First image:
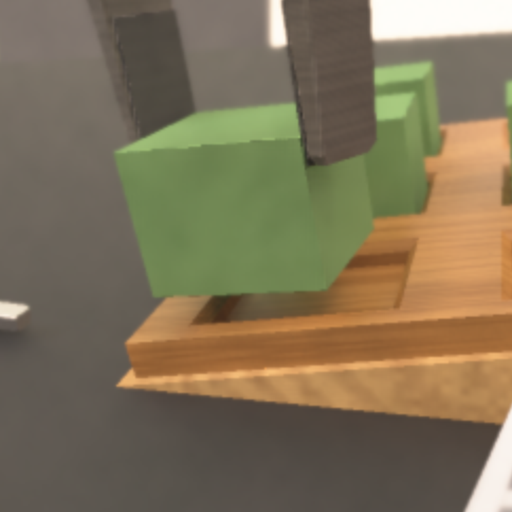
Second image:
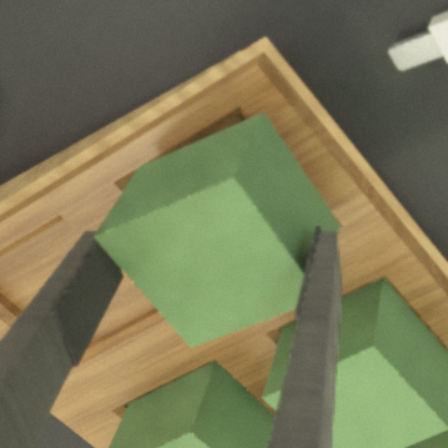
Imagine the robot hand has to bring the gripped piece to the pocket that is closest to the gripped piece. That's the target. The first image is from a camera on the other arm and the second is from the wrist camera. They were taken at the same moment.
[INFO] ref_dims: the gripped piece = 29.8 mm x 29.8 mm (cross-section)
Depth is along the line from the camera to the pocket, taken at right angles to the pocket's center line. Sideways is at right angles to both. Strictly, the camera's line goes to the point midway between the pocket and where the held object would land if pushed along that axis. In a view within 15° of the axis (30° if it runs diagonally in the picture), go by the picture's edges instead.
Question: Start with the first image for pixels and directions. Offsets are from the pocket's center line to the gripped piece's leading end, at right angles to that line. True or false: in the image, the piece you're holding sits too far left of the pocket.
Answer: True
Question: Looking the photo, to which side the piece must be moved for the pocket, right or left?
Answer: Right
